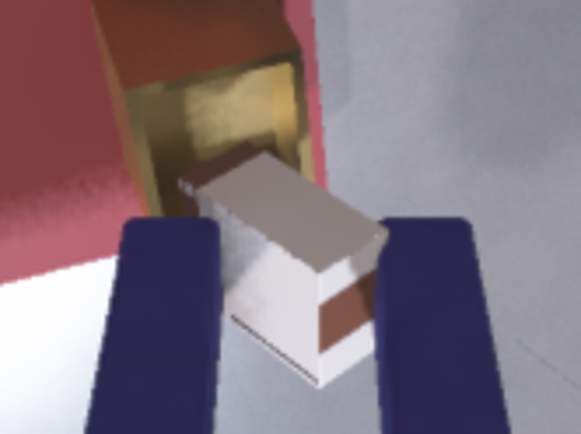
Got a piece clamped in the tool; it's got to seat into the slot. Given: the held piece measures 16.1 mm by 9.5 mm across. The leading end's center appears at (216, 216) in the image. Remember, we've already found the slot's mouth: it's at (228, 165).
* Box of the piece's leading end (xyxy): [178, 139, 251, 289]
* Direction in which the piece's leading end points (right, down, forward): [-0.68, -0.50, 0.53]
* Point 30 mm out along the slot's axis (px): (303, 341)
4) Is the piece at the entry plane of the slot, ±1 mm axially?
No
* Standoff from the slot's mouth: 8.3 mm
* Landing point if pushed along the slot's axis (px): (199, 172)
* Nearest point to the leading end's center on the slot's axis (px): (246, 208)
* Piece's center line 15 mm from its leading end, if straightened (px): (252, 305)
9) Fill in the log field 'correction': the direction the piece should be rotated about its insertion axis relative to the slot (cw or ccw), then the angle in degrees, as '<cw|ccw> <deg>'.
ccw 5
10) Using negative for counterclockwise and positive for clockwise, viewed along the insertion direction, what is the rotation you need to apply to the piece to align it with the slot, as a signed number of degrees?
-5°
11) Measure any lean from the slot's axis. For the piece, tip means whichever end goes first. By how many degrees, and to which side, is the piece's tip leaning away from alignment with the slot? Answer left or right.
26 degrees, left
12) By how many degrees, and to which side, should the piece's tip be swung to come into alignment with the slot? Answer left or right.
26 degrees, right
